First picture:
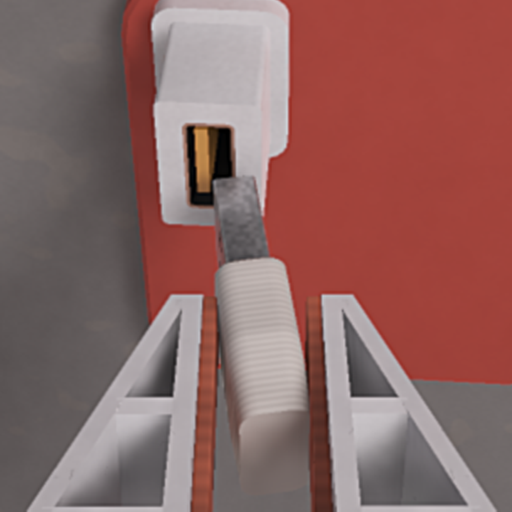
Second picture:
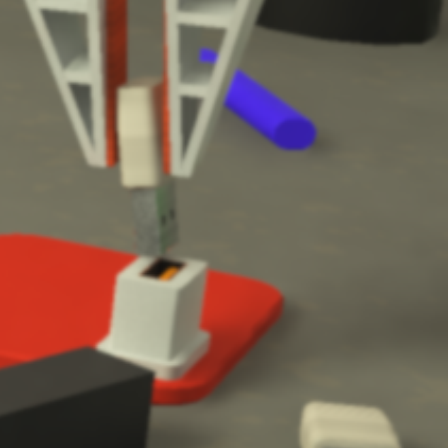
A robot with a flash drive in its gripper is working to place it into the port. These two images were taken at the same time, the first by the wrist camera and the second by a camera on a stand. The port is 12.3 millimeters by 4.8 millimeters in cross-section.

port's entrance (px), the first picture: x=210, y=167
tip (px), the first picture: x=234, y=213
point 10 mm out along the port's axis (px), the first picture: x=200, y=238
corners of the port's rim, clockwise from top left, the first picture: x=185, y=125, x=231, y=127, x=233, y=207, x=190, y=205
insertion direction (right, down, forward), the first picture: [0.07, -0.62, 0.78]
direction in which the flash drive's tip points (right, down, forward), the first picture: [-0.15, -0.64, 0.76]
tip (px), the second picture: x=157, y=249
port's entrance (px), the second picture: x=163, y=269
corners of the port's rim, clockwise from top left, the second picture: x=139, y=275, x=160, y=258, x=186, y=263, x=166, y=281
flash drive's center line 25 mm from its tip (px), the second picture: x=146, y=107
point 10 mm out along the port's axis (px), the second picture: x=170, y=214
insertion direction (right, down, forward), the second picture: [-0.13, 0.94, 0.31]
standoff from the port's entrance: 1.8 mm
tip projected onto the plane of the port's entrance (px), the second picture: x=156, y=259
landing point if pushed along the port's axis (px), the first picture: x=236, y=200
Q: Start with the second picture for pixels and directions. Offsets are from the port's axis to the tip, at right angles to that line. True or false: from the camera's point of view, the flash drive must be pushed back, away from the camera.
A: False
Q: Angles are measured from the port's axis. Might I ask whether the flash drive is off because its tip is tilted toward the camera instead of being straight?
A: Yes
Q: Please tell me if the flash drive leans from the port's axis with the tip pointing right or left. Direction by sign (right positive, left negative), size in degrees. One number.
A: 12
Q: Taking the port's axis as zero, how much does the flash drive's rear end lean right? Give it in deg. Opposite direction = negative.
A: -12
